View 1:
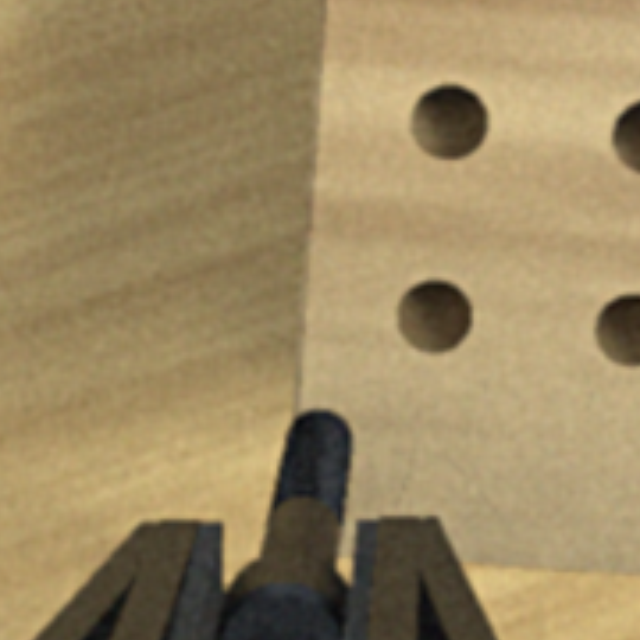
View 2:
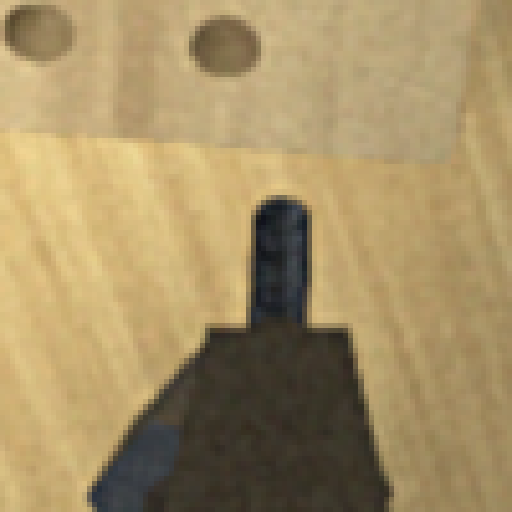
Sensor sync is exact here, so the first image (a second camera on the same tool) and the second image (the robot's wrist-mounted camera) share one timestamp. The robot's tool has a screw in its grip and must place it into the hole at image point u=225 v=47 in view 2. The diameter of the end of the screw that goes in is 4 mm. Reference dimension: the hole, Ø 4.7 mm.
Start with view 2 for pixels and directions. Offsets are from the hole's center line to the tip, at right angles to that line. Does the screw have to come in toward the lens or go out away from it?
in
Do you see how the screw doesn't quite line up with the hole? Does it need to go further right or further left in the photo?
It needs to go further left.
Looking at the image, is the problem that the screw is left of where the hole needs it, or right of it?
It's right of it.
